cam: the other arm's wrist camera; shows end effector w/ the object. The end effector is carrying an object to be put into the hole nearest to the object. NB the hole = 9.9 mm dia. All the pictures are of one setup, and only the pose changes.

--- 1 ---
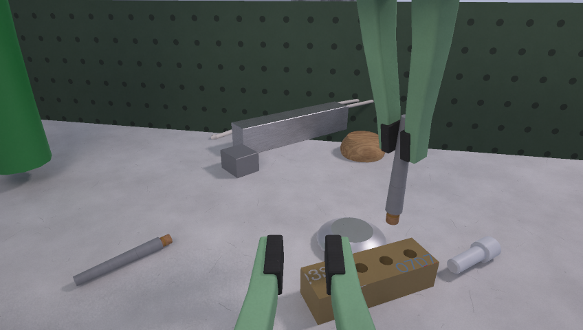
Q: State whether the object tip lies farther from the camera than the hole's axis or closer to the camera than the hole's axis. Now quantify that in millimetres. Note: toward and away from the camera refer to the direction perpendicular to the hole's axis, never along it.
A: 0.0 mm
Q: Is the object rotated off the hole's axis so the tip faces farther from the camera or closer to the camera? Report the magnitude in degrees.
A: 0 degrees
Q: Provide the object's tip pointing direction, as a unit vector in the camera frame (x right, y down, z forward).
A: [0.00, 0.90, 0.43]

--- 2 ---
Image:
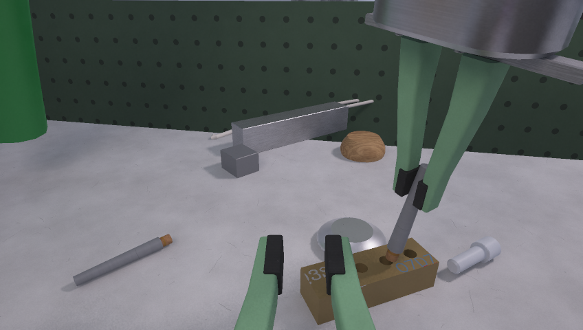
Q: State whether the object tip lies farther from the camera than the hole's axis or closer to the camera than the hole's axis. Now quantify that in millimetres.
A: Closer, 2.7 mm
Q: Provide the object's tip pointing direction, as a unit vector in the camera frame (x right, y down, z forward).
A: [-0.16, 0.87, 0.47]

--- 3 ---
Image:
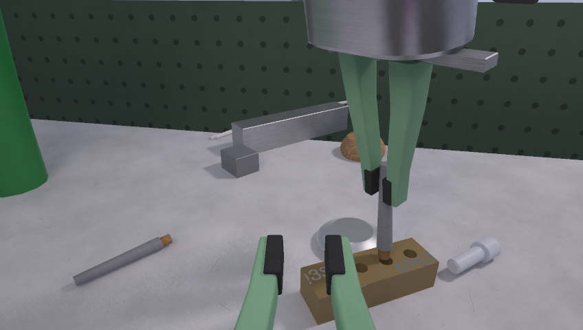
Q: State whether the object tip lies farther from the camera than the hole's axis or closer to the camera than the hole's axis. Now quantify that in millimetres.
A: Farther, 3.2 mm
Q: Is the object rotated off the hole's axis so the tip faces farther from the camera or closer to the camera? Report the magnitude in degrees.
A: 0 degrees
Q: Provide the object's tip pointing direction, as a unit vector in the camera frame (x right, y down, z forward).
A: [0.09, 0.91, 0.40]

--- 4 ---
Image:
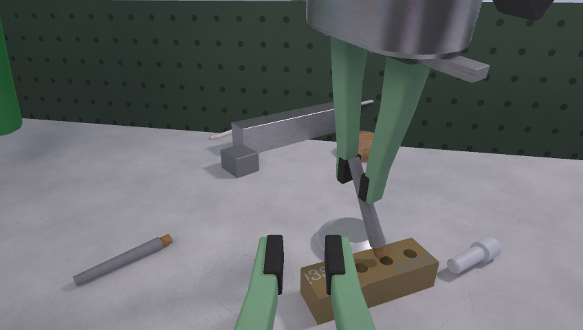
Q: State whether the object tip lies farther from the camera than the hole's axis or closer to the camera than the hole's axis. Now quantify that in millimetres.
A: Closer, 2.6 mm
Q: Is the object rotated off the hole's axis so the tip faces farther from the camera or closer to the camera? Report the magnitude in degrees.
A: Closer, 2 degrees
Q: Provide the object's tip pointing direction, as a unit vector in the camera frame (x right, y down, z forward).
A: [0.31, 0.91, 0.29]
